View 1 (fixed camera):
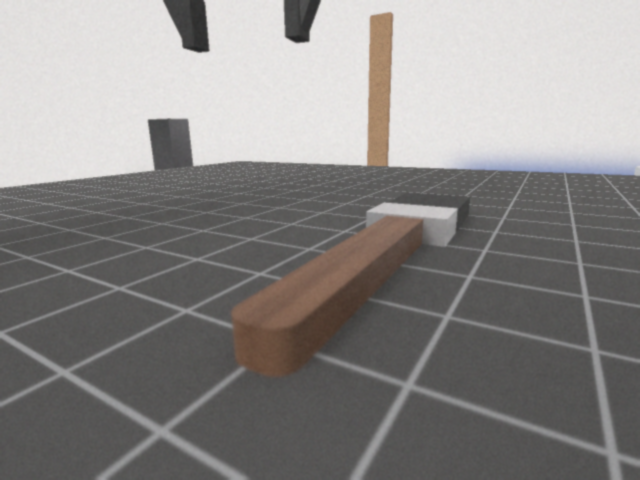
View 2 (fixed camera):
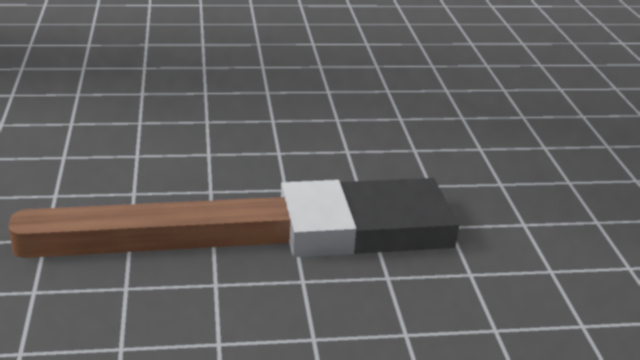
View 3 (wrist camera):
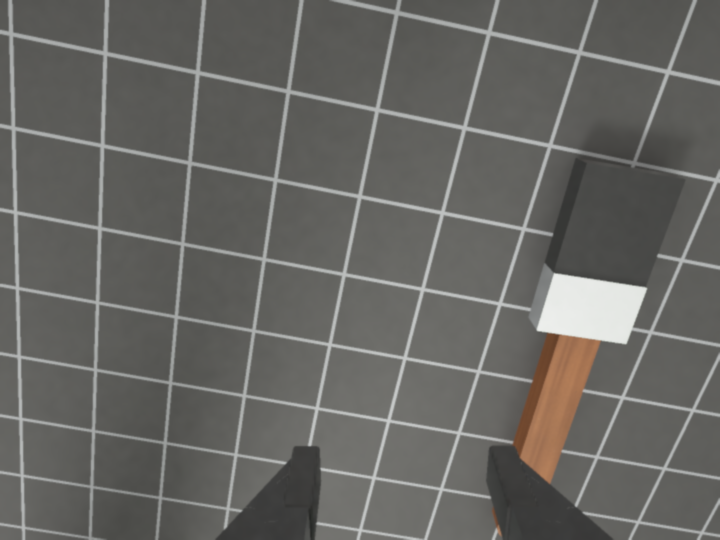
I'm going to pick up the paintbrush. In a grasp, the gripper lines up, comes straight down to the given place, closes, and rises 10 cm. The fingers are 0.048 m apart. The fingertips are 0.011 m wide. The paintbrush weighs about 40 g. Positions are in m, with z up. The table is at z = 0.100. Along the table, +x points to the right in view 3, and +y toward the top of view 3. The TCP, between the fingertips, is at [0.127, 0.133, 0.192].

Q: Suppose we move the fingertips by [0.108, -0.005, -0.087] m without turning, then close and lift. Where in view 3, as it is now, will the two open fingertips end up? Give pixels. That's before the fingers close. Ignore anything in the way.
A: [582, 339] and [692, 339]

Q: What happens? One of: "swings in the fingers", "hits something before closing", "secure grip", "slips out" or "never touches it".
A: hits something before closing
